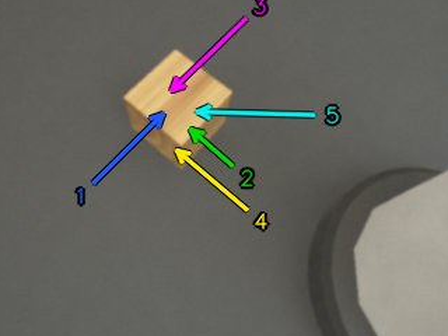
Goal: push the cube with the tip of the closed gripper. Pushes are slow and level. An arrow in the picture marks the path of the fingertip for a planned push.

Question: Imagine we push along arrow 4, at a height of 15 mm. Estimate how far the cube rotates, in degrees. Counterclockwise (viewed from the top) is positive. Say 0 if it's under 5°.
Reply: -21
